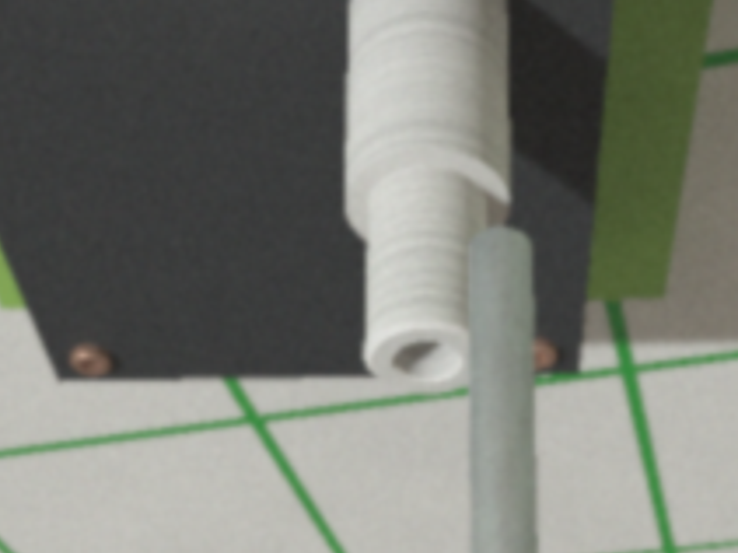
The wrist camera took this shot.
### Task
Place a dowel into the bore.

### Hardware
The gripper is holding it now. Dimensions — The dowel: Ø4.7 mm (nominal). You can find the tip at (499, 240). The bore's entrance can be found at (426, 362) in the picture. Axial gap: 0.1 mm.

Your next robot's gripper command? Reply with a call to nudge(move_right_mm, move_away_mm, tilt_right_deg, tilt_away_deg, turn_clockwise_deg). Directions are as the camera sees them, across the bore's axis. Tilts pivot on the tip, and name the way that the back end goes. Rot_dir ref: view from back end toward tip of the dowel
nudge(-5.7, 15.5, 0, 0, 0)
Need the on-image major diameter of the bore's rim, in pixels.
65 px
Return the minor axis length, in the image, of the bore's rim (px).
37 px
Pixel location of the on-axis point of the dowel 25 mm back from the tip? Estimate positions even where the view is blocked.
(503, 543)
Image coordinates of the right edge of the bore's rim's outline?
(459, 361)
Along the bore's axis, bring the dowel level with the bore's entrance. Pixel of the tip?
(499, 239)
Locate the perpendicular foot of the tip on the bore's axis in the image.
(426, 363)
